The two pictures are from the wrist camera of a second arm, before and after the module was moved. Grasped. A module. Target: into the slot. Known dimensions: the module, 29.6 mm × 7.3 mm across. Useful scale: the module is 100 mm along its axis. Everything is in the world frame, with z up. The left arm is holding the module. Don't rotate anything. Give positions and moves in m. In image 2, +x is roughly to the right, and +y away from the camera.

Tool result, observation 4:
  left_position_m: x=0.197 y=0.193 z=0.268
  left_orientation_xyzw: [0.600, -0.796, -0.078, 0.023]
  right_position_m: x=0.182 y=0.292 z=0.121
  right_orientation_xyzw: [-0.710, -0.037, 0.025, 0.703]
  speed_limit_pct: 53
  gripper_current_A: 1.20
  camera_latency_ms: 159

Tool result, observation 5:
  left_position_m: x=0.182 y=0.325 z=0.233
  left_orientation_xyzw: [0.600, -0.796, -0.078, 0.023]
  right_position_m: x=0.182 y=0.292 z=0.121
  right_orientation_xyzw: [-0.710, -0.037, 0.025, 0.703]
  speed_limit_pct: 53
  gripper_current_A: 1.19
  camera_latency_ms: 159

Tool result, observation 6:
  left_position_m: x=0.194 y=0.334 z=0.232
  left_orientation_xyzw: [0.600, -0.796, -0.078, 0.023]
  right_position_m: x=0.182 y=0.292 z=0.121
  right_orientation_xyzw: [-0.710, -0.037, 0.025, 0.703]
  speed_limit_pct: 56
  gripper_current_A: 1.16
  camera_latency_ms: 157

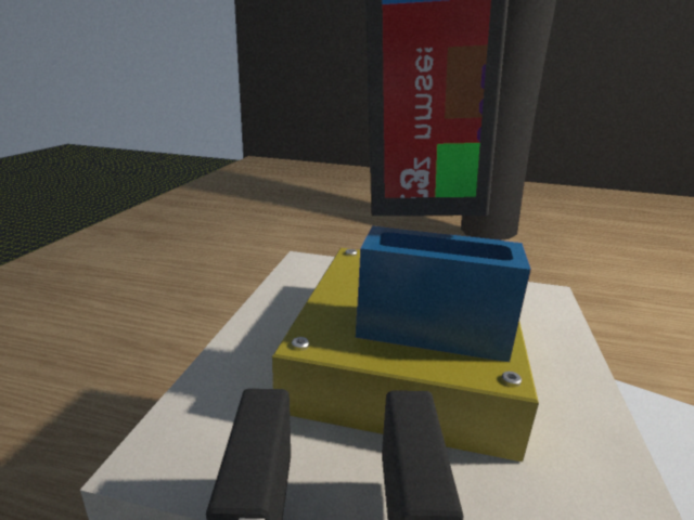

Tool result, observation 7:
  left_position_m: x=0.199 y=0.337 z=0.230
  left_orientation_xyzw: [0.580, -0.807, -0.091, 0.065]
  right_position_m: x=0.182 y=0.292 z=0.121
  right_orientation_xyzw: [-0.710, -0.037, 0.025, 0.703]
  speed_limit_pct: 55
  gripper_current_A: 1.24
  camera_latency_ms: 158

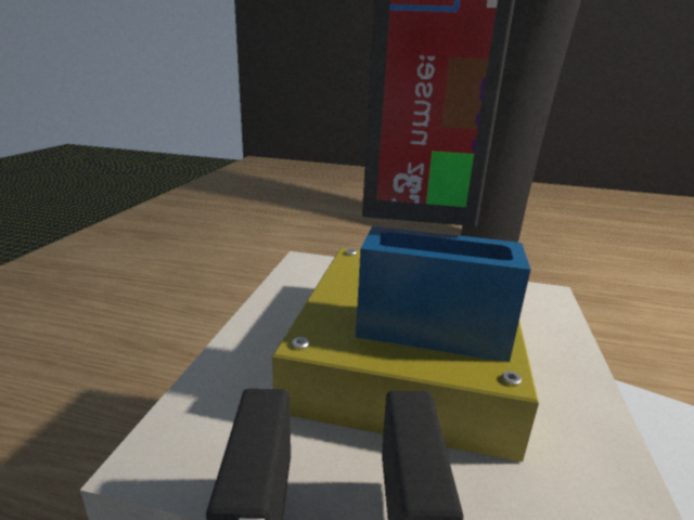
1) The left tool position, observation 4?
x=0.197 y=0.193 z=0.268
